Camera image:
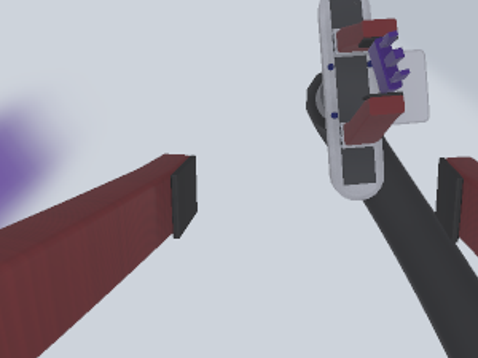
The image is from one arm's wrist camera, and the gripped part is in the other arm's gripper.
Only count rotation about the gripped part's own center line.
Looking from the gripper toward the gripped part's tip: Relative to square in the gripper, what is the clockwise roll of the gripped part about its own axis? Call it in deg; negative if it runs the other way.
+11
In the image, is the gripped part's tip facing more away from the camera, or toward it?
Toward
